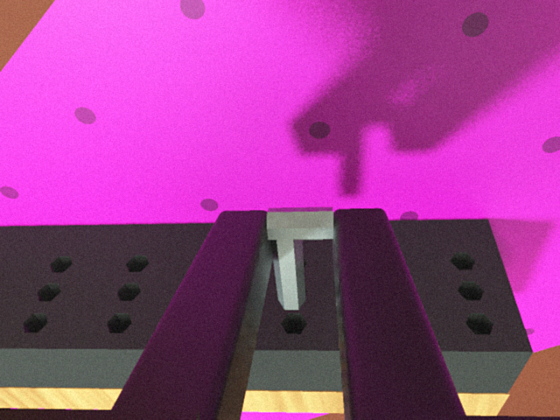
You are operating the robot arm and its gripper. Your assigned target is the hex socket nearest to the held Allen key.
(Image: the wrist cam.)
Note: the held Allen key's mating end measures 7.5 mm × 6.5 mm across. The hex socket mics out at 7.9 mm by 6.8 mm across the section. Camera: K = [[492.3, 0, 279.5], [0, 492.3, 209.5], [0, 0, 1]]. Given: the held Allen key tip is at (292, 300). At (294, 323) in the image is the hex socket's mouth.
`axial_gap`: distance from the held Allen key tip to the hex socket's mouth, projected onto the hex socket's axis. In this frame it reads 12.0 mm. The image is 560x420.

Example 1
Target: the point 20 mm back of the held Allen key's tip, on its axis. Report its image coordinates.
(287, 254)
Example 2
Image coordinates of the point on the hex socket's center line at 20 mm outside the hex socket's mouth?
(290, 283)
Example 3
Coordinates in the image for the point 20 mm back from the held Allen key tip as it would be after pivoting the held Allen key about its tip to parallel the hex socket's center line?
(287, 254)
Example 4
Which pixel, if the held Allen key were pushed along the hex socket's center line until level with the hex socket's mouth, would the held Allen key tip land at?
(294, 323)
